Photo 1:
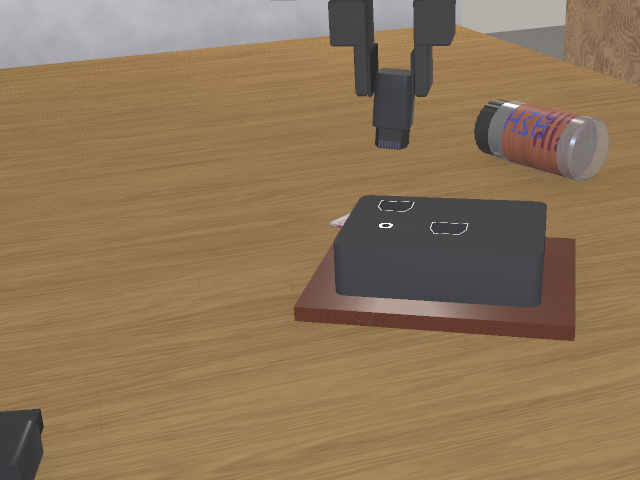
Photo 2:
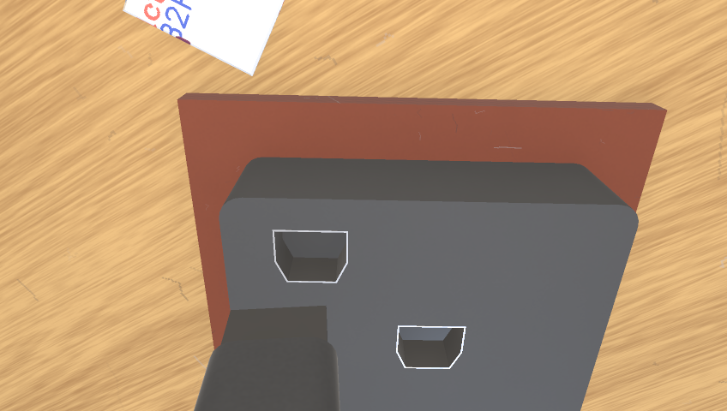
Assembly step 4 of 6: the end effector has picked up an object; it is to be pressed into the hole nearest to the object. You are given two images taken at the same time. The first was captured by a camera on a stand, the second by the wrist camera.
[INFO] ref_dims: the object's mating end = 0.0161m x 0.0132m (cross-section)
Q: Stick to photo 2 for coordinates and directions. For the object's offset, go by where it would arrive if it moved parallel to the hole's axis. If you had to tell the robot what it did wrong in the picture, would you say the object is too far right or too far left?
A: I'd say it's too far left.
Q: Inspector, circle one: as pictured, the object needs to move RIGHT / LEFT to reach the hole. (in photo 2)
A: Right
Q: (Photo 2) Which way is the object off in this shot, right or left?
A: It's off to the left.
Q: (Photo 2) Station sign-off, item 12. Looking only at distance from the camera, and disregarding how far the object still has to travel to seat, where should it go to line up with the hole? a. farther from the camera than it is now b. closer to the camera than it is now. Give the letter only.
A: a
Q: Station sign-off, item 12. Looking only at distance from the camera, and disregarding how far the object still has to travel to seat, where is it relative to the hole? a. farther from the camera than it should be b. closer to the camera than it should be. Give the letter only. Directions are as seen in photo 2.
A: b
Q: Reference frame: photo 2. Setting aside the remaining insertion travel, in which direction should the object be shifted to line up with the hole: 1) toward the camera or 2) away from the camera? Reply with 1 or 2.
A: 2
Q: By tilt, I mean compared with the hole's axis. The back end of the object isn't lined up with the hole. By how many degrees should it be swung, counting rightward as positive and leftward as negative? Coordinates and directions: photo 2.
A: -4°
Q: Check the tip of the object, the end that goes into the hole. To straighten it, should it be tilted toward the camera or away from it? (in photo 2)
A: Toward the camera
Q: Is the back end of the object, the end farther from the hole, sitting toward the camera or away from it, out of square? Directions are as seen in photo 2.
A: Toward the camera
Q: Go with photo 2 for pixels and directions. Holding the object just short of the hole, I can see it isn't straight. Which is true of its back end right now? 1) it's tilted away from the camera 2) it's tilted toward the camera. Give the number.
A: 2
